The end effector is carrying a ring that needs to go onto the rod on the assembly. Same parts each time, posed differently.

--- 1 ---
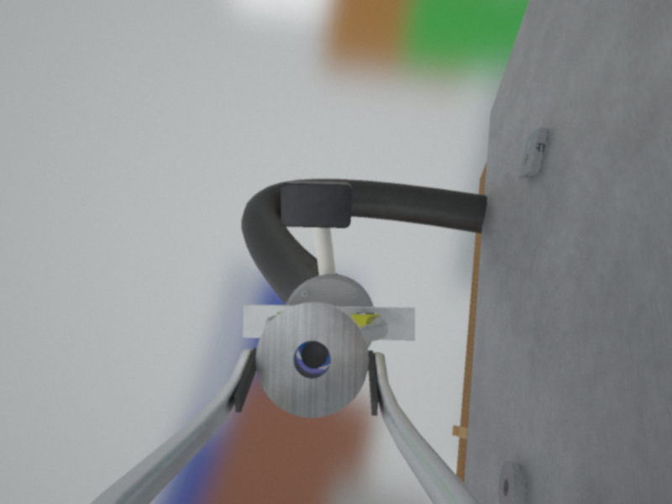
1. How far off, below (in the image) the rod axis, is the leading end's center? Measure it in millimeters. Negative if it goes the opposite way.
0

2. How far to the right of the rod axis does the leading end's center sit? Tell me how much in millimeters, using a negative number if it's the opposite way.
0

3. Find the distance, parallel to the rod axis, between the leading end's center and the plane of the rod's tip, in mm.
Can't tell exactly when looking along the axis: about 0 to 6 mm. A look from the side would settle it.

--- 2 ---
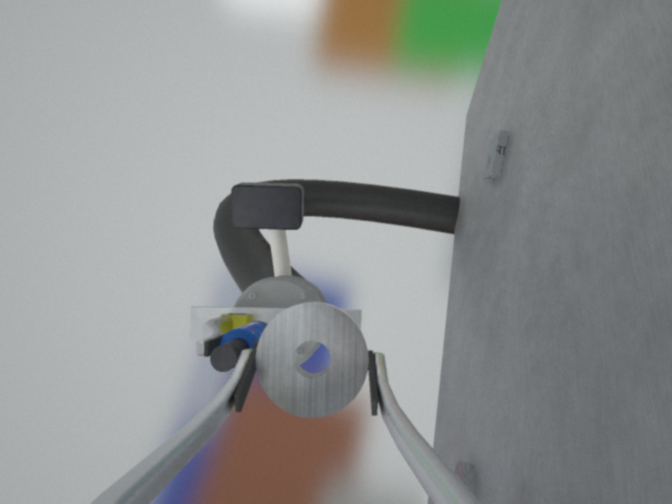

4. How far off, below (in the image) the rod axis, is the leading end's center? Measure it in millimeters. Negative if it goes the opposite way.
-1

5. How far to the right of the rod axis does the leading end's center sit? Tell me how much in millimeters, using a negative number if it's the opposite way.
33
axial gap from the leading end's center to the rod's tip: 1 mm
